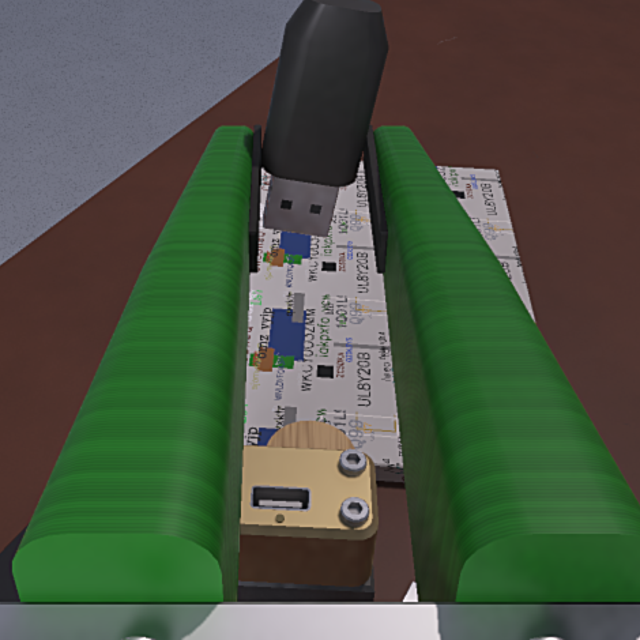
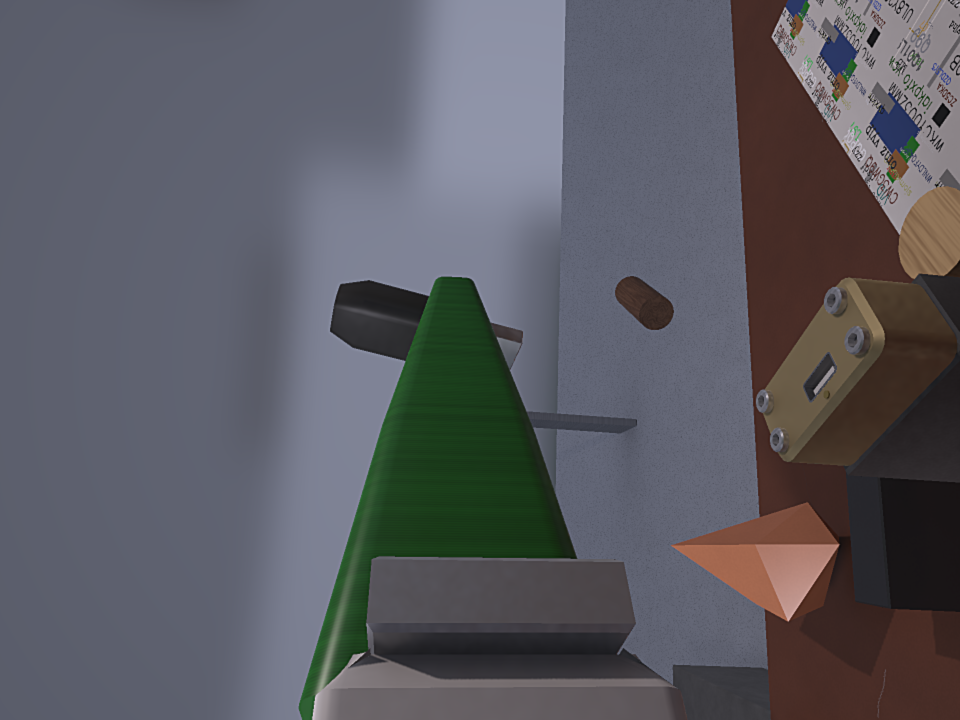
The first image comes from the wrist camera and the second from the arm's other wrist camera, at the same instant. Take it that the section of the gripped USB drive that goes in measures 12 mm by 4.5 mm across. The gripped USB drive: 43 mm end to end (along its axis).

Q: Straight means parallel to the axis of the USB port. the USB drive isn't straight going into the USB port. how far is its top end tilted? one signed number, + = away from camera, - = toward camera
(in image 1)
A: +6°
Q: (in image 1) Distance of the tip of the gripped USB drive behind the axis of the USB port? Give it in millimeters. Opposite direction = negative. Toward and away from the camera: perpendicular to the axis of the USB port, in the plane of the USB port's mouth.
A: 0
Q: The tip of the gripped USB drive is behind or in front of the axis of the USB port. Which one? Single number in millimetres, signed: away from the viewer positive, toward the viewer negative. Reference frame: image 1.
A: 0
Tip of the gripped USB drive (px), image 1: [294, 227]
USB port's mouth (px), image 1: [280, 498]
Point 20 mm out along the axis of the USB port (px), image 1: [283, 438]
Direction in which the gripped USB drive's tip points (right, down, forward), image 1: [-0.18, 0.88, 0.44]
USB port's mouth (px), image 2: [819, 377]
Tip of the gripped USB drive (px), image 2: [515, 354]
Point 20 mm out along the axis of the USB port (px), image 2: [743, 371]
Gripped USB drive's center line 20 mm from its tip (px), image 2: [433, 333]
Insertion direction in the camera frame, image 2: [0.99, 0.08, 0.10]
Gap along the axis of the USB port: 77 mm
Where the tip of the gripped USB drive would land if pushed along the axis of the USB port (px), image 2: [820, 378]
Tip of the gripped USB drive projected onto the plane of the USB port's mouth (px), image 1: [281, 499]
